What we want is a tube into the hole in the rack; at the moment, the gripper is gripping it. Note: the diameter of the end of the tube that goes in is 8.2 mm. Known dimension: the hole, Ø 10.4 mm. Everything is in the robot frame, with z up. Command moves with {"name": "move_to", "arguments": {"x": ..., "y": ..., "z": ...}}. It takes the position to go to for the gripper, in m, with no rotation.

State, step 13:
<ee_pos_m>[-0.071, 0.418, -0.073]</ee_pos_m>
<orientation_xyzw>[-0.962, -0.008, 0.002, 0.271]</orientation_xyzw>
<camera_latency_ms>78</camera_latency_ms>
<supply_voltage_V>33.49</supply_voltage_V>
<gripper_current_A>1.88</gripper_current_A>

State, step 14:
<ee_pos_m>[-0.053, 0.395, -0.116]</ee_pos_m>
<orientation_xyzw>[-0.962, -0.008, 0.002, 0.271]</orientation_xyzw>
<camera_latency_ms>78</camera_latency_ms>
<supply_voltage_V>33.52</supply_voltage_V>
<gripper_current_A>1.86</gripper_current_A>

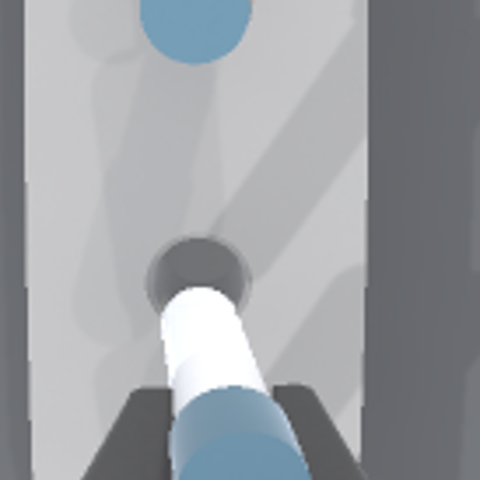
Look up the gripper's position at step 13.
[-0.071, 0.418, -0.073]
